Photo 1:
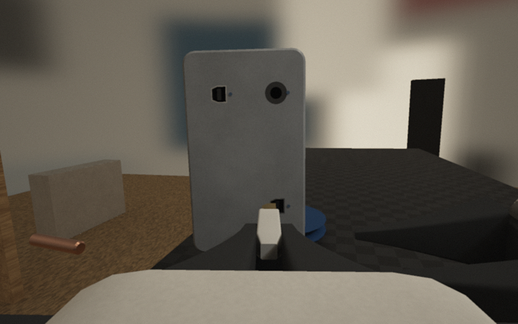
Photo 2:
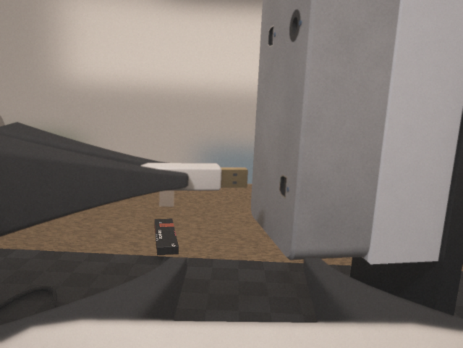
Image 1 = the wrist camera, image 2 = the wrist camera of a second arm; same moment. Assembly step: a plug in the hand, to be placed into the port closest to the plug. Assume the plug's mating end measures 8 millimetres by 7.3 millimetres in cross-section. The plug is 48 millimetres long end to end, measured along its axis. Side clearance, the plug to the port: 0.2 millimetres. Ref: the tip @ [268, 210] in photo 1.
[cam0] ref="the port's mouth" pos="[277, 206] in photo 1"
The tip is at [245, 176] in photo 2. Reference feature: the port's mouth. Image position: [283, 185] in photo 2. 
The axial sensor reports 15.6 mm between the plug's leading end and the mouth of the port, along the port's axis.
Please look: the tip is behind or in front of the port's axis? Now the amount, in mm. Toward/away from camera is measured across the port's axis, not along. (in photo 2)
Behind, 4.3 mm
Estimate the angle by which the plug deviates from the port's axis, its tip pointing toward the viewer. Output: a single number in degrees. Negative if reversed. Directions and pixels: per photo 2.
0
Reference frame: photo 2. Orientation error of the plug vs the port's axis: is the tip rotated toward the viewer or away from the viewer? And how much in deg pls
0 degrees
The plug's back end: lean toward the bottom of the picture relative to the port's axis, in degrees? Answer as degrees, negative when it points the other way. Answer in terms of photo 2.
0
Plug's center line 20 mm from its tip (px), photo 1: [268, 224]
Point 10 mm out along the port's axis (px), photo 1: [277, 211]
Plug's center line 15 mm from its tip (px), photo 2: [212, 176]
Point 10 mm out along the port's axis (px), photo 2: [261, 185]
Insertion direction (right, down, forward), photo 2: [0.98, 0.00, 0.21]
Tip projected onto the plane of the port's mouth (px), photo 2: [279, 176]
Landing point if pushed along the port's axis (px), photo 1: [268, 201]
